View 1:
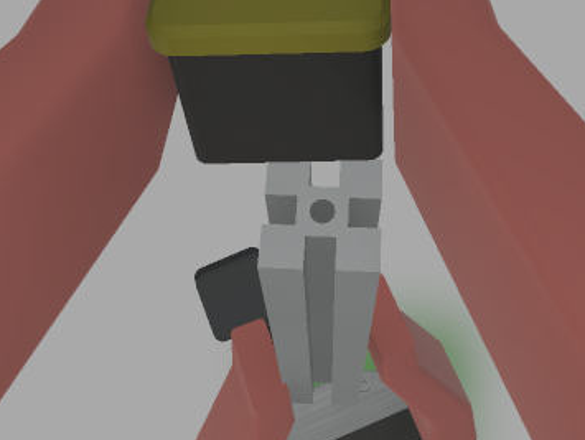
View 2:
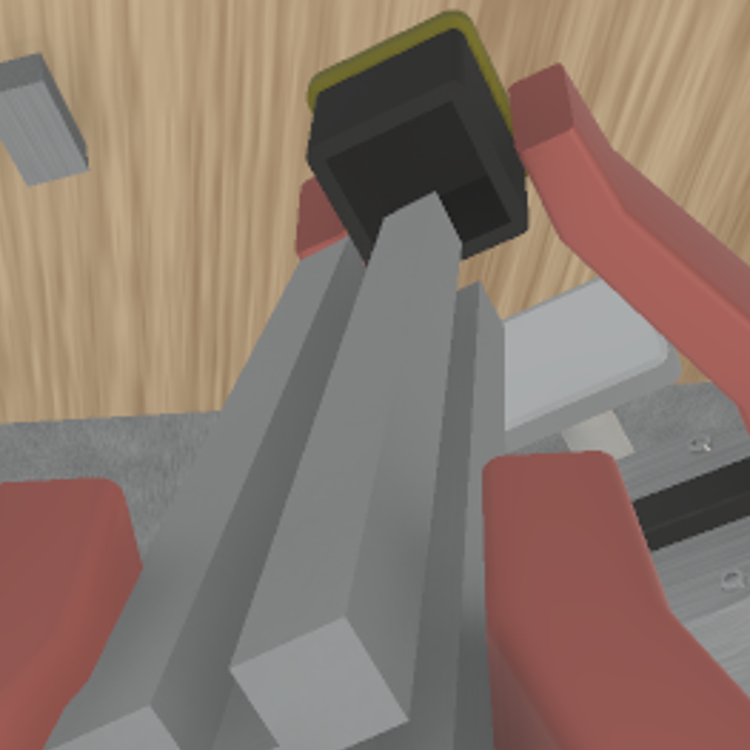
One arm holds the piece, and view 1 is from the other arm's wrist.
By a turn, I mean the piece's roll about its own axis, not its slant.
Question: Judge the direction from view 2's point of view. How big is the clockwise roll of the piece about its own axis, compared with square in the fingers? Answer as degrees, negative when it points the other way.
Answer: -23.4
